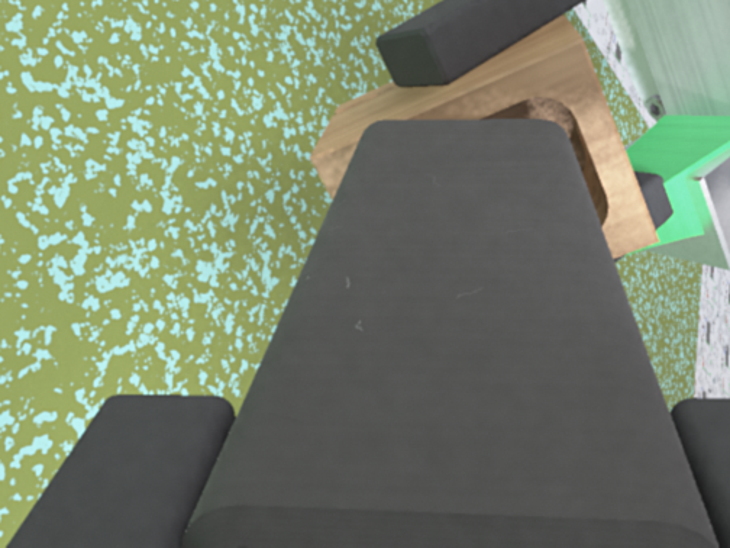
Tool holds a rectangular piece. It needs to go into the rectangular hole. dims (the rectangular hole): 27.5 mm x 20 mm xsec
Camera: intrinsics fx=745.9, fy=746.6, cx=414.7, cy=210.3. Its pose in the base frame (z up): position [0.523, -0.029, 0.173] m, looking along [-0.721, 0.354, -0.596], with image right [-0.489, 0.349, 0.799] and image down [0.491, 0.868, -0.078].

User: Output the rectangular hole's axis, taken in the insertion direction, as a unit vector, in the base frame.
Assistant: [-0.88, 0.00, -0.47]
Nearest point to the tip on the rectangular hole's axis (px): [486, 208]
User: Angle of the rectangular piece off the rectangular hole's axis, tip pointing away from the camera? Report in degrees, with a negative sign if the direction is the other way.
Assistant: 0
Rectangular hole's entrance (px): [486, 201]
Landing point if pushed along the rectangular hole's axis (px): [463, 177]
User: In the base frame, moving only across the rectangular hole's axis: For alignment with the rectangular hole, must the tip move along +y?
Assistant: Yes
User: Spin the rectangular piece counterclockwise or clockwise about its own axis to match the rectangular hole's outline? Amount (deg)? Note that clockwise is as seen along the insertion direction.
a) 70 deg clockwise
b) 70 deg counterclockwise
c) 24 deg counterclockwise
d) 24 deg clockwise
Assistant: c
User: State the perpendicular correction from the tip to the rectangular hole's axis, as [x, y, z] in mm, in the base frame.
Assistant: [-0.8, 3.9, 1.4]
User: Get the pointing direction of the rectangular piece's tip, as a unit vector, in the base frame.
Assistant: [-0.89, 0.00, -0.45]
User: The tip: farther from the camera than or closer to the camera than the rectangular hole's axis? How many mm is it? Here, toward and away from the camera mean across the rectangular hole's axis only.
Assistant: Closer, 3 mm
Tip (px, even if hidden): [463, 184]
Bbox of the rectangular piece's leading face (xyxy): [369, 126, 559, 239]
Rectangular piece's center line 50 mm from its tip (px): [451, 503]
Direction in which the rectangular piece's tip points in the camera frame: [0.07, -0.40, 0.91]
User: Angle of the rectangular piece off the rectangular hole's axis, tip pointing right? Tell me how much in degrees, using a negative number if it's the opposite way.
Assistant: 1
